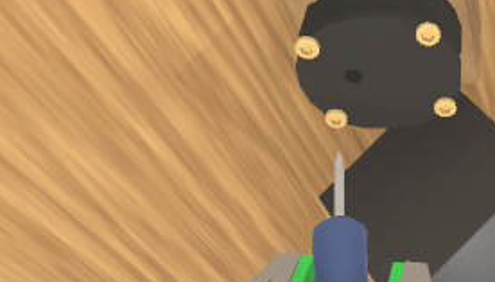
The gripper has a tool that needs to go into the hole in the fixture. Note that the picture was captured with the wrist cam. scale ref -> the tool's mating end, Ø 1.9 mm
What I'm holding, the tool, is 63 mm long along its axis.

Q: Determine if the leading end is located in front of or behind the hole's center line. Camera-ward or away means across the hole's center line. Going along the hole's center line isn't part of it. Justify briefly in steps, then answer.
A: Leading end at [339, 152], hole at [352, 76]
Gap along the axis ≈ 18.0 mm
Pushed straight in, it lands at [350, 97]
Its miss has a component of 20.9 px away from the viewer
Scale that way ≈ 3.2 px/mm
Offset = 20.9 / 3.2 = 6.5 mm
Final answer: Behind
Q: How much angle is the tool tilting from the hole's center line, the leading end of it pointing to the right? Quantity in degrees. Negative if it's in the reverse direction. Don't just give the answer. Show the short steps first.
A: Leading end at [339, 152]
30 mm back along its center line: [339, 273]
If it were straight, that would be at [316, 271]
The difference has a component of 24.0 px to the right
At about 5.54 px/mm, that's 24.0 / 5.54 = 4.3 mm
Its tail end leans asin(4.3 / 30) = 8° that way, so its leading end points to the left
Final answer: -8
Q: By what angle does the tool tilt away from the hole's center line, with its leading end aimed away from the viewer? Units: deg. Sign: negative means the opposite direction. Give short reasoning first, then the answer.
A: Leading end at [339, 152]
30 mm back along its center line: [339, 273]
If it were straight, that would be at [316, 271]
The difference has a component of 1.0 px away from the viewer
At about 2.95 px/mm, that's 1.0 / 2.95 = 0.3 mm
Its tail end leans asin(0.3 / 30) = 1° that way, so its leading end points toward the viewer
Final answer: -1
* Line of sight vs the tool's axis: 49°
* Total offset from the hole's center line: 6.5 mm
